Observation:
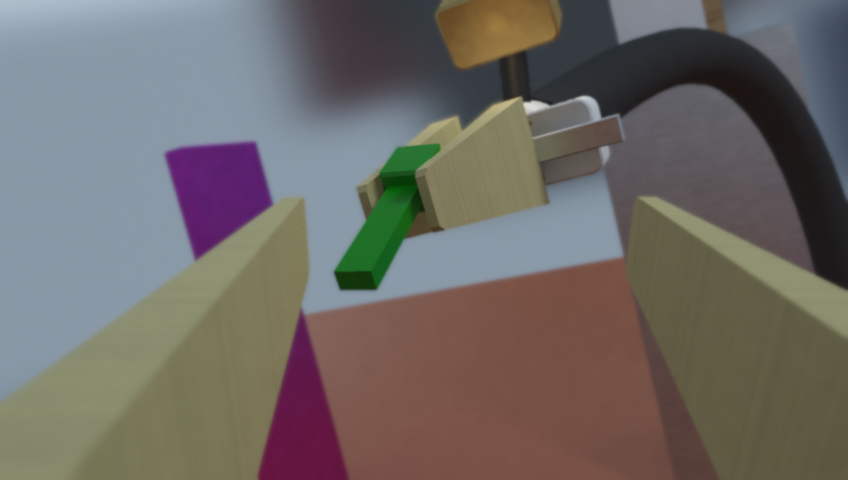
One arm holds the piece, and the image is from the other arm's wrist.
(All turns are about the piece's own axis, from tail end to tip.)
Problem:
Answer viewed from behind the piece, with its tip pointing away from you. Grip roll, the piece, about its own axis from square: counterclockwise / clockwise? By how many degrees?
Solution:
counterclockwise, 11 degrees

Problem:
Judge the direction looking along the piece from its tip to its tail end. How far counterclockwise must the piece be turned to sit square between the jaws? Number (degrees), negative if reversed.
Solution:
11

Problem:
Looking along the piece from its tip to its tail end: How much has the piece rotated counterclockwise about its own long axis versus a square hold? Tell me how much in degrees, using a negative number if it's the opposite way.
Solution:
-11

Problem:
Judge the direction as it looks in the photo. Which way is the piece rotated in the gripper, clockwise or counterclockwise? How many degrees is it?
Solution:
clockwise, 11 degrees
